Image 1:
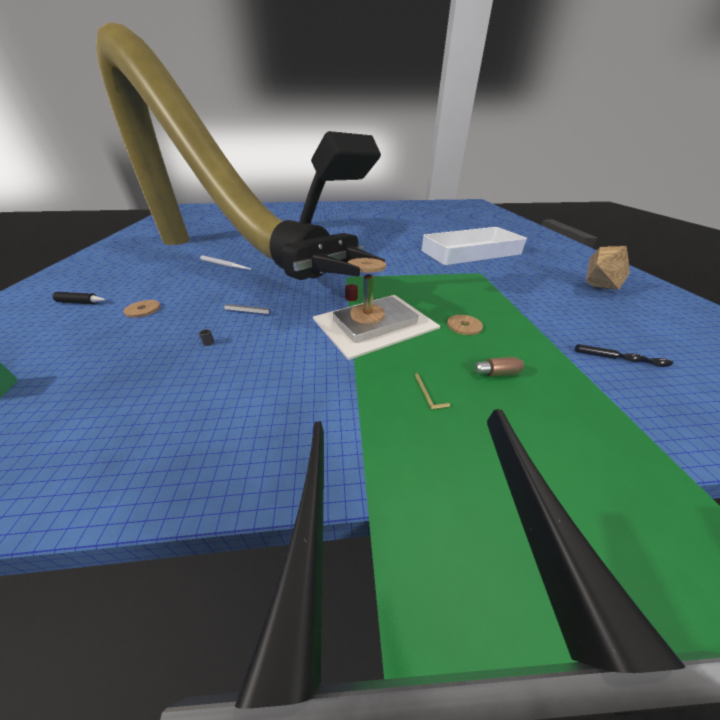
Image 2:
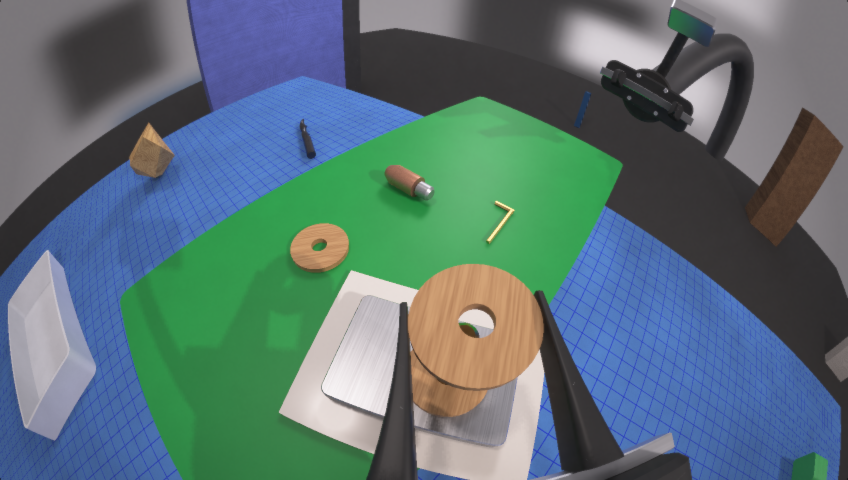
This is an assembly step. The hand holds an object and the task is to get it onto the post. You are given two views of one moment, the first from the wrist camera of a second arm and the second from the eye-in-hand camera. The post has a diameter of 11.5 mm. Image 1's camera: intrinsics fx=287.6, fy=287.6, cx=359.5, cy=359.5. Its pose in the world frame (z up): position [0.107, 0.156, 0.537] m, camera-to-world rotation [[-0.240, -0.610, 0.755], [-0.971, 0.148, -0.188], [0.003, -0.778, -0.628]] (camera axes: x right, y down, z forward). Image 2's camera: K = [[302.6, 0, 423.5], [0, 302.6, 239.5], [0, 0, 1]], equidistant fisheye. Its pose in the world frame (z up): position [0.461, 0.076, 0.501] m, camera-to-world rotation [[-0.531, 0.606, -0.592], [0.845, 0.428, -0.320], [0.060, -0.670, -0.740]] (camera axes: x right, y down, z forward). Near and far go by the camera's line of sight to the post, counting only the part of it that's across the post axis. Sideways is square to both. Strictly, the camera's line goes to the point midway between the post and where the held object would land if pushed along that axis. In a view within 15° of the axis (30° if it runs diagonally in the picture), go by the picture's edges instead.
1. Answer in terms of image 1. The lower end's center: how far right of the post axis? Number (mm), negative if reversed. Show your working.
Lower end at x=366, y=267, post at x=368, y=275
Gap along the axis ≈ 10.0 mm
Pushed straight on, it lands at x=366, y=275
Its miss has a component of 2.0 px left
Scale that way ≈ 0.87 px/mm
Offset = 2.0 / 0.87 = 2.3 mm
So: -2.3

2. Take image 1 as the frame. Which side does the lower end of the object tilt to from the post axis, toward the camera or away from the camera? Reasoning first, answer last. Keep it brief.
If it were straight, the object would be seen about 69° from end-on
It's seen about 74° from end-on
Its top leans 74 - 69 = 5° away from the camera, so its lower end points toward the camera
So: Toward
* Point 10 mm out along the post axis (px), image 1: x=368, y=266
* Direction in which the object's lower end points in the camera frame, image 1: [-0.03, 0.83, 0.56]
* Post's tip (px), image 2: x=464, y=334
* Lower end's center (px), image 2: x=475, y=325
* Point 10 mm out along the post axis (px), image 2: x=470, y=321
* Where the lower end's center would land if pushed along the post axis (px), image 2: x=469, y=338

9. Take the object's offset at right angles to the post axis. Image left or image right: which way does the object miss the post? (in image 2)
Image right

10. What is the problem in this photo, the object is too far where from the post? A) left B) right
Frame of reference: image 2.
B
